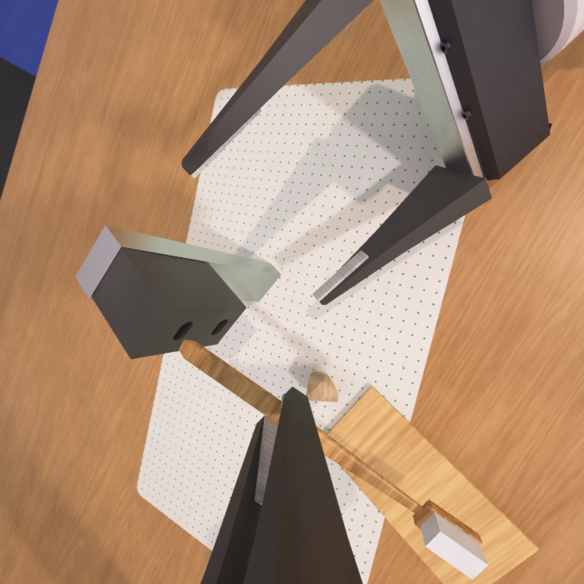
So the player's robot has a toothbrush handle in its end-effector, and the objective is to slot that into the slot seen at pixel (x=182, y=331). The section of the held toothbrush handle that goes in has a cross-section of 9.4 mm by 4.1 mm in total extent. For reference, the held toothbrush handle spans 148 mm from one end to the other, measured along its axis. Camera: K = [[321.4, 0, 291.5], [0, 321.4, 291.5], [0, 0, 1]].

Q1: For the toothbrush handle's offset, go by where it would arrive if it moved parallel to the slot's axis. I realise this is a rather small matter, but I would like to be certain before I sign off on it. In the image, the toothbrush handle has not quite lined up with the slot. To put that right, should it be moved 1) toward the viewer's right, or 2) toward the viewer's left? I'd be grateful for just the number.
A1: 1

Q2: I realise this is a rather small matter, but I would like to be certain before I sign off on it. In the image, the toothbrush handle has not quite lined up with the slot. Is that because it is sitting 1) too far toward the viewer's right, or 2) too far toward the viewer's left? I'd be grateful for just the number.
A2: 2

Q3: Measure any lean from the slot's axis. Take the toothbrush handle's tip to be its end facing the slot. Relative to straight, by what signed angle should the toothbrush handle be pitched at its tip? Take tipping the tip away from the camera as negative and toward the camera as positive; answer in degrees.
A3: -12°

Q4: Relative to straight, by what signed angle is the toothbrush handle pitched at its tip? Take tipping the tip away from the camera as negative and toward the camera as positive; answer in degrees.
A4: +12°

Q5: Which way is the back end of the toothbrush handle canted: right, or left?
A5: It's canted right.

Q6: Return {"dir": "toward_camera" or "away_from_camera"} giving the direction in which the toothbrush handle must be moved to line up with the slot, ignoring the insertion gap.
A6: {"dir": "away_from_camera"}

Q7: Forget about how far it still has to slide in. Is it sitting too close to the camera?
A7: Yes
